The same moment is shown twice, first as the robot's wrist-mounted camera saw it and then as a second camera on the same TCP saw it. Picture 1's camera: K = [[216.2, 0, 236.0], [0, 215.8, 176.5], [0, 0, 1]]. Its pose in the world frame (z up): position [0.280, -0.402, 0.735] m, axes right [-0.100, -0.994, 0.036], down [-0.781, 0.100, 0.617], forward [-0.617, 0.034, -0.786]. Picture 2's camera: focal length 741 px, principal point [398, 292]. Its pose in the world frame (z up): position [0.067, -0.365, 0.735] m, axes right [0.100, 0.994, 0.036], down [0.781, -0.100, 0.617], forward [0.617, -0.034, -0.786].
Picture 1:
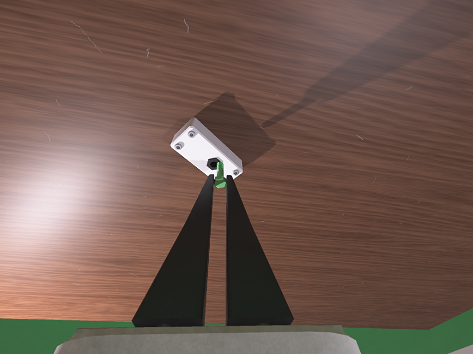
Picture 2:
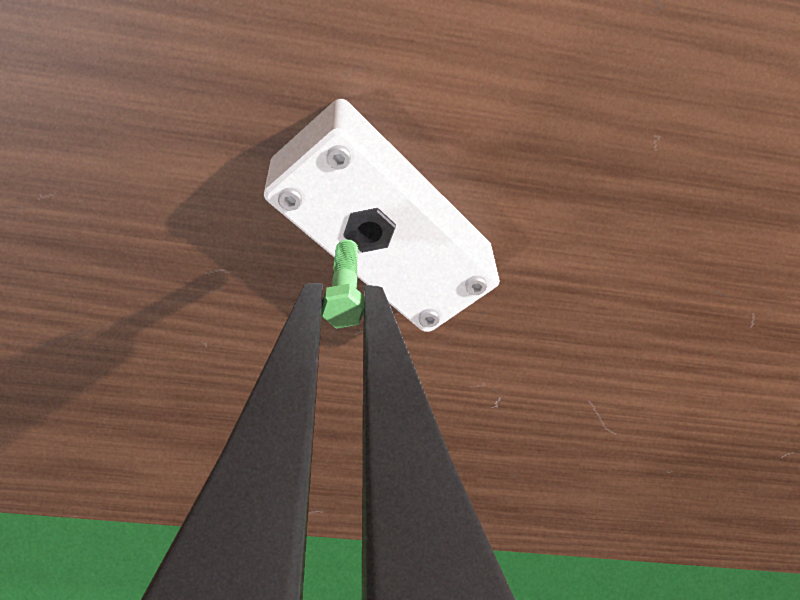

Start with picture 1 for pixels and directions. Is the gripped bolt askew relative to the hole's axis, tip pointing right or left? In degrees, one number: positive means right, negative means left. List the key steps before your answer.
Tip at [220, 164]
20 mm back along its center line: [220, 178]
If it were straight, that would be at [219, 178]
The difference has a component of 0.5 px right
At about 1.25 px/mm, that's 0.5 / 1.25 = 0.4 mm
Its rear end leans asin(0.4 / 20) = 1° that way, so its tip points left
=> -1

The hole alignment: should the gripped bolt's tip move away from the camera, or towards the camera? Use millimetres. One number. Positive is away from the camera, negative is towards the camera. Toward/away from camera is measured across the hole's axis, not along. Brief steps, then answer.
Picture 1: tip at [220, 164], hole at [213, 164]
Picture 2: tip at [346, 248], hole at [369, 232]
Let g be the gap along the axis, d the offset away from picture 1's camera, and s the offset to the right in picture 1
s ≈ 5.6 mm
In picture 1 it looks -0.8 mm out along the axis: 0.57 g + 0.82 d - 0.02 s = -0.8
In picture 2 it looks 4.1 mm out along the axis: 0.55 g - 0.83 d - 0.07 s = 4.1
Solving: g = 3.4 mm, d = -3.2 mm
=> 3.2

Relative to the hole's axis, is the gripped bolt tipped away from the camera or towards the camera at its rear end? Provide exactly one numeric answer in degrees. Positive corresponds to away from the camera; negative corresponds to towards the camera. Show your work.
If it were straight, the gripped bolt would be seen about 35° from end-on
It's seen about 36° from end-on
Its rear end leans 36 - 35 = 1° away from the camera, so its tip points towards the camera
=> 1
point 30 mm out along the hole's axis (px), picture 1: [212, 186]
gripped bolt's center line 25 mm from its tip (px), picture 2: [342, 309]
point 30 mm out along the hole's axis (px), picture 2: [370, 306]
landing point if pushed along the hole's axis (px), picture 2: [347, 241]
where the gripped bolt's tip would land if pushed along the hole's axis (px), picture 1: [220, 162]

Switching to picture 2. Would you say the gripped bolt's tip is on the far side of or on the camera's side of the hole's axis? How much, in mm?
far side, 2.8 mm

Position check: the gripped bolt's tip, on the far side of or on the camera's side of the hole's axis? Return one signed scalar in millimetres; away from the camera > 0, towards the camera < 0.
2.8
